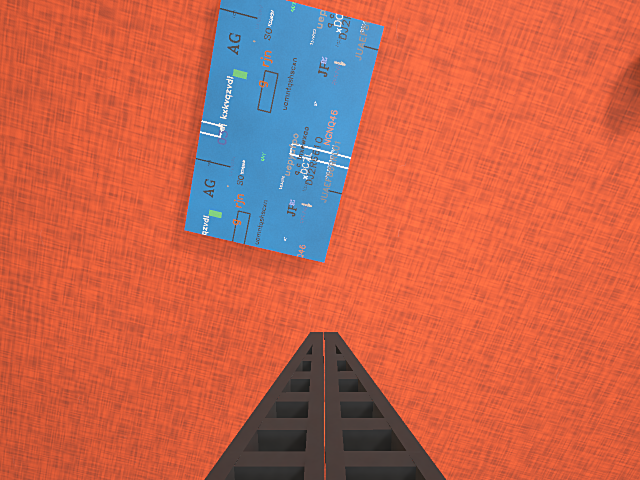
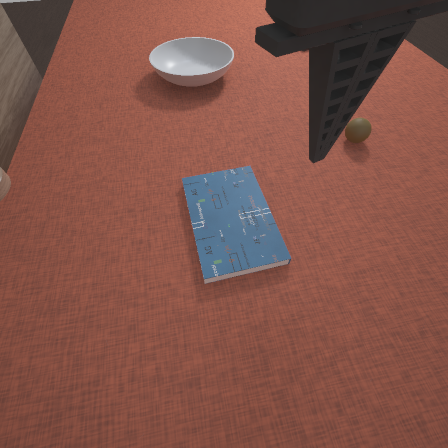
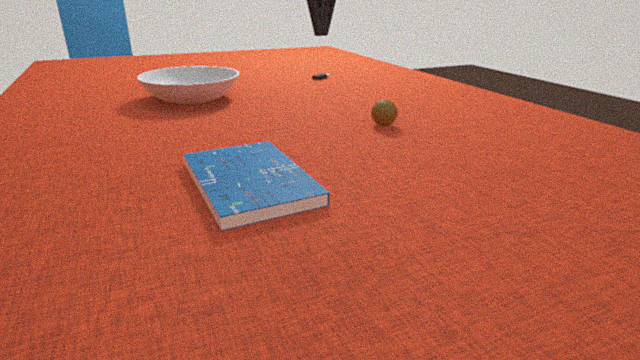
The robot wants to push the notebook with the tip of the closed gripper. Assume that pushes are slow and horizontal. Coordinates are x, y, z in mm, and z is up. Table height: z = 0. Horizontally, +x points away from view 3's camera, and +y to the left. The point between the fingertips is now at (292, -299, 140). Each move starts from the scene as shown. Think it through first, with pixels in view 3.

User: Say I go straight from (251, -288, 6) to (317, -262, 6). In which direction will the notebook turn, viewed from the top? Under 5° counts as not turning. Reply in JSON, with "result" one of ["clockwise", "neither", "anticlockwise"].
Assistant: Center of mass: (249, 177)
Path: (306, 218) to (281, 182)
Looking along the push, its line passes 26 mm right of the center of mass.
Pushing on the right turns it counterclockwise.
Answer: {"result": "anticlockwise"}

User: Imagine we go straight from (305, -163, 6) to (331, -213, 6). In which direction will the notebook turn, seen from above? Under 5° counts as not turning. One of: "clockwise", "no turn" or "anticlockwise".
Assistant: Center of mass: (249, 177)
Path: (171, 187) to (231, 176)
Looking along the push, its line passes 11 mm left of the center of mass.
Pushing on the left turns it clockwise.
Answer: clockwise

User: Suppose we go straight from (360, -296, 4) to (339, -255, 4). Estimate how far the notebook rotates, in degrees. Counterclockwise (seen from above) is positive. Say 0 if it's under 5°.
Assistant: Center of mass: (249, 177)
Path: (317, 167) to (275, 175)
The line of the push goes through the center of mass.
That leaves almost no lever to turn it.
Answer: 0

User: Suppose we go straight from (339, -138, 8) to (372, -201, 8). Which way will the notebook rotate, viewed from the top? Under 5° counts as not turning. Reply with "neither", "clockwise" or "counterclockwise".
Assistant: Center of mass: (249, 177)
Path: (156, 170) to (227, 158)
Looking along the push, its line passes 53 mm left of the center of mass.
Pushing on the left turns it clockwise.
Answer: clockwise

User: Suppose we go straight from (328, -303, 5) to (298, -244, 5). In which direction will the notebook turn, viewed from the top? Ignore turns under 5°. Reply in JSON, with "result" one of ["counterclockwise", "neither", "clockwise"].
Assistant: Center of mass: (249, 177)
Path: (323, 179) to (258, 193)
Looking along the push, its line passes 32 mm left of the center of mass.
Pushing on the left turns it clockwise.
Answer: {"result": "clockwise"}

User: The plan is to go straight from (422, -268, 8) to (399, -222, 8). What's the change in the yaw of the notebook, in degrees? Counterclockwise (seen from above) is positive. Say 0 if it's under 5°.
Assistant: Center of mass: (249, 177)
Path: (293, 142) to (251, 149)
Looking along the push, its line passes 68 mm right of the center of mass.
Pushing on the right turns it counterclockwise.
Answer: 13
